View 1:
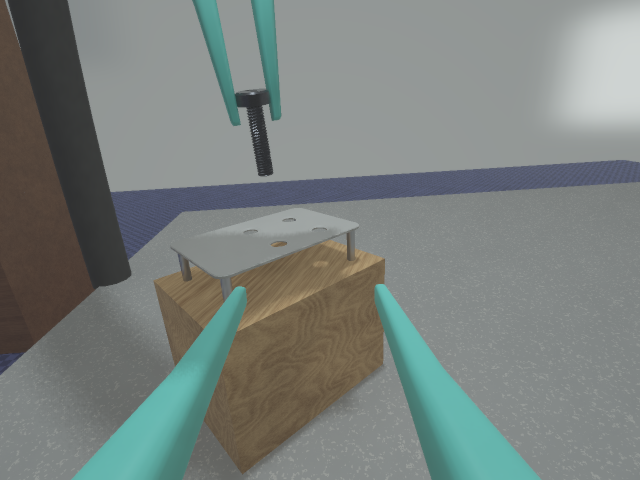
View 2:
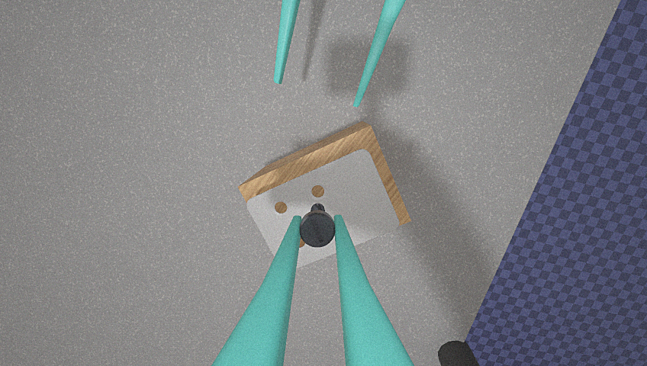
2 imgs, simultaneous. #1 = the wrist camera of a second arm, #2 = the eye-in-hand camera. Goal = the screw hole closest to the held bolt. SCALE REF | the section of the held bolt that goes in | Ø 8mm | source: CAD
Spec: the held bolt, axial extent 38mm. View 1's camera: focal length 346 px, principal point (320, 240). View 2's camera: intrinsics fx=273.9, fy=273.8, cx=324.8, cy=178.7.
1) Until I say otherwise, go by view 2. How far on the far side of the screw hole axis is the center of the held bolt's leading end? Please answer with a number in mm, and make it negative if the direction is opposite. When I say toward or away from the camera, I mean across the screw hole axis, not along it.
-2
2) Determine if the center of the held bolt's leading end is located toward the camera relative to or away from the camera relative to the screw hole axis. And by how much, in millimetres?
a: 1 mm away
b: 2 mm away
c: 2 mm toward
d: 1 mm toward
c
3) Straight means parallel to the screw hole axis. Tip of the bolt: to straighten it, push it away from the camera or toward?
Toward
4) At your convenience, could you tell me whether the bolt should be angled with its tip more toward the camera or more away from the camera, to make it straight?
Toward
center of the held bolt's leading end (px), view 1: (265, 174)
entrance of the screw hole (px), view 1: (278, 242)
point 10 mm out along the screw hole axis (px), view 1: (277, 224)
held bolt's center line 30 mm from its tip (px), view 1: (254, 110)
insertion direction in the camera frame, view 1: [0.05, 0.93, 0.36]
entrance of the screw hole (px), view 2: (317, 191)
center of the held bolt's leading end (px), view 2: (317, 209)
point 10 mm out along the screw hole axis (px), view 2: (316, 196)
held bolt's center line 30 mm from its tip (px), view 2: (317, 225)
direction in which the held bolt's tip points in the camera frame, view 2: [-0.02, -0.12, 0.99]
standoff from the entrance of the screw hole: 37 mm
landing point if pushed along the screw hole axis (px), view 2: (322, 190)
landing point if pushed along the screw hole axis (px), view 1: (273, 243)
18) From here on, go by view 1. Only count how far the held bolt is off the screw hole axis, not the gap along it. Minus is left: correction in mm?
3 mm
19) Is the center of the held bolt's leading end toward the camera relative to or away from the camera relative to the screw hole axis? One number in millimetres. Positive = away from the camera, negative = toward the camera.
-1
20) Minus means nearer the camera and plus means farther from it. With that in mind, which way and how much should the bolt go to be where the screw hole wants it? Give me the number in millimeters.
+1 mm
